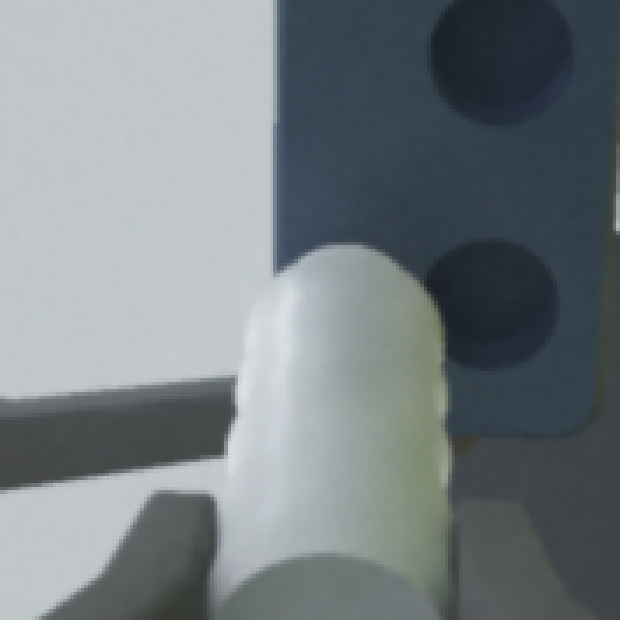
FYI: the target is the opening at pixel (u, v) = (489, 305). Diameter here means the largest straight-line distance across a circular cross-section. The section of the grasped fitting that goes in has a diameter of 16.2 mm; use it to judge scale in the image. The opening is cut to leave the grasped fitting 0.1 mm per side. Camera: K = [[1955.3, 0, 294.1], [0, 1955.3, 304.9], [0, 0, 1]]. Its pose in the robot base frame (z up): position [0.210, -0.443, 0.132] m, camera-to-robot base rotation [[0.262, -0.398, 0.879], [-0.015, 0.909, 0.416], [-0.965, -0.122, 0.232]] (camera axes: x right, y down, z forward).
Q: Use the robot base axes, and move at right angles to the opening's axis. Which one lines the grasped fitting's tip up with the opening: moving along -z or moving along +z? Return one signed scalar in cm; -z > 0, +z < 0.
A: 1.66
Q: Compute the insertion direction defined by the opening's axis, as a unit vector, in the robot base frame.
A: [0.98, 0.10, 0.18]
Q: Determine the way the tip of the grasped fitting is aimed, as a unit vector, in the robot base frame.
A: [0.98, -0.01, 0.22]
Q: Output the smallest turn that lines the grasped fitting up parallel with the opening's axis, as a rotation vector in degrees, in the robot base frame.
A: [-1, 2, 6]
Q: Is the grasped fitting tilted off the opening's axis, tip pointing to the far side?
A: no
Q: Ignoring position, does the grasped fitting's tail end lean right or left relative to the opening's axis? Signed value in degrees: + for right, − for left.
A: 2
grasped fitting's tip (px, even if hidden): [346, 304]
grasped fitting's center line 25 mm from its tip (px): [341, 404]
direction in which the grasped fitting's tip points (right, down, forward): [0.05, -0.42, 0.90]
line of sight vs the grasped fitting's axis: 25°
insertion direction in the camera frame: [0.08, -0.32, 0.94]
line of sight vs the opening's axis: 19°
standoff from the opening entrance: 0.10 cm
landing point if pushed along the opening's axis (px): [346, 302]
